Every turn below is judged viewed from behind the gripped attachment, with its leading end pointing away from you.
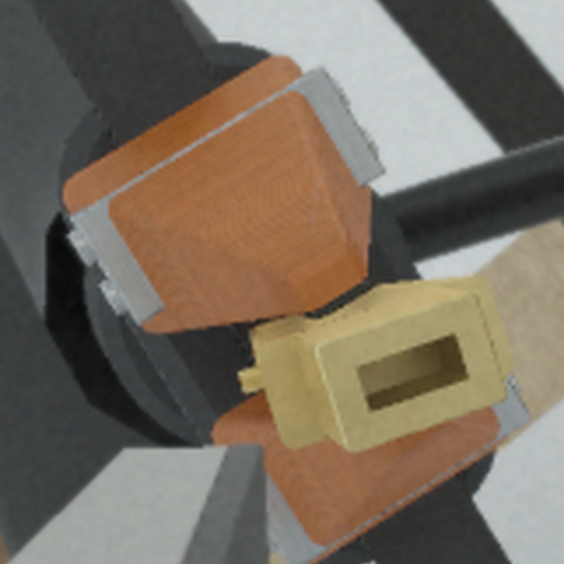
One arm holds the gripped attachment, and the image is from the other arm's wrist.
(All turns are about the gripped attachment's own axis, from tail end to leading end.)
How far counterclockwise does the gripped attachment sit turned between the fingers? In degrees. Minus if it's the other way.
13.5
